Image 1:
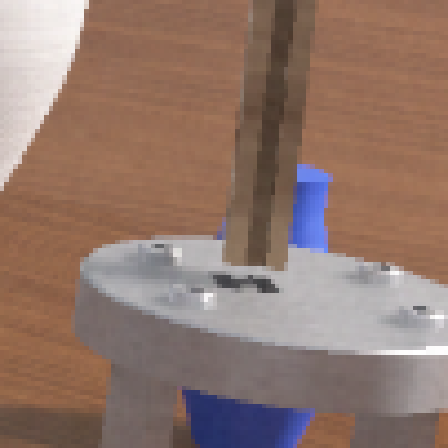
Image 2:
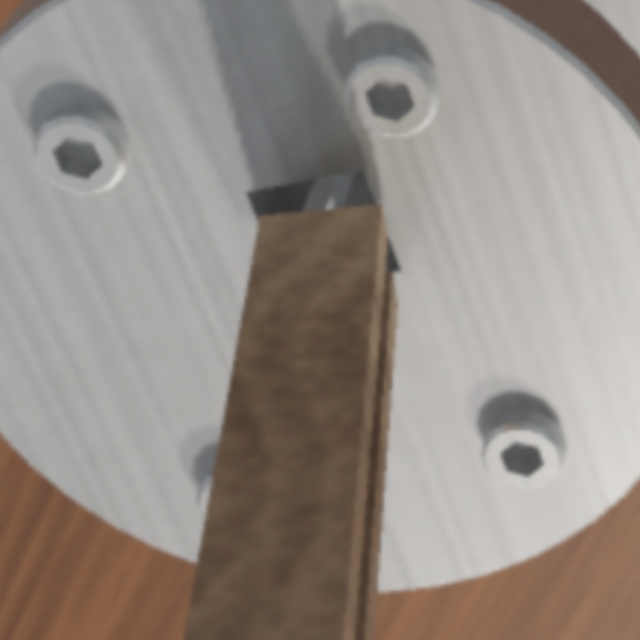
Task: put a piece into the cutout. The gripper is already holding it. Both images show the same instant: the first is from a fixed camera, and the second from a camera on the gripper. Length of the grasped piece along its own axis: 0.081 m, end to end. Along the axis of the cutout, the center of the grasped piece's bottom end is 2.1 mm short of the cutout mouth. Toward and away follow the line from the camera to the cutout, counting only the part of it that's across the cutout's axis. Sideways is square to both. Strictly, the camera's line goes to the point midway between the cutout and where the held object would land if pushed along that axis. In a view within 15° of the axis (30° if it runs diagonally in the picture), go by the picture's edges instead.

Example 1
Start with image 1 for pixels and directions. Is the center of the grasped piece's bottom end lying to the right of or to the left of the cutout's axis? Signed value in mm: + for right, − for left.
1
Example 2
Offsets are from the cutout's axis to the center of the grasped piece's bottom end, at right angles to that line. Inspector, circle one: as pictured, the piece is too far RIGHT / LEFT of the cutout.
Right
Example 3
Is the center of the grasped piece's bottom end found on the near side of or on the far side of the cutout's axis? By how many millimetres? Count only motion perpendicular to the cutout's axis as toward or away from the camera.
Far side, 1 mm
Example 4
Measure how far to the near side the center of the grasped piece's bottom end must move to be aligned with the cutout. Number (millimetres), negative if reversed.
1
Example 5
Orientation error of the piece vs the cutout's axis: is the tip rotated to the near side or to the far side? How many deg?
Near side, 8°
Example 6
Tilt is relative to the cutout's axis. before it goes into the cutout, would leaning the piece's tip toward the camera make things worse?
yes
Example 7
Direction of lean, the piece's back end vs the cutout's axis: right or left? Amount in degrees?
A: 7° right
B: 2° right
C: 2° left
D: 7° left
C
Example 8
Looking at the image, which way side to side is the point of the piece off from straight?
Right
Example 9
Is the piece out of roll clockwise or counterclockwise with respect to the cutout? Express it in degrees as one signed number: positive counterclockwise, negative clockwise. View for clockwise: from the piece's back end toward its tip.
-10
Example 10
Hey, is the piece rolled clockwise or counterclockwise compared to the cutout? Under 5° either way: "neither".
Clockwise
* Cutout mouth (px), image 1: (244, 282)
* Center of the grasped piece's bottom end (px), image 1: (253, 264)
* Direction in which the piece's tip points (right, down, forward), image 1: [-0.11, 0.97, 0.20]
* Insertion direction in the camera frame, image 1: [-0.14, 0.93, 0.34]
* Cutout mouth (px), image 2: (324, 232)
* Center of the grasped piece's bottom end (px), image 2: (329, 261)
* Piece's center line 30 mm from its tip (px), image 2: (290, 578)
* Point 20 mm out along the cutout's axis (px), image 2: (245, 433)
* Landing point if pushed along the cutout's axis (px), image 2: (337, 242)
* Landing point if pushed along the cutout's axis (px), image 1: (250, 282)
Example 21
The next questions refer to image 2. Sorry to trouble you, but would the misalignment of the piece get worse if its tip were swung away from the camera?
Yes
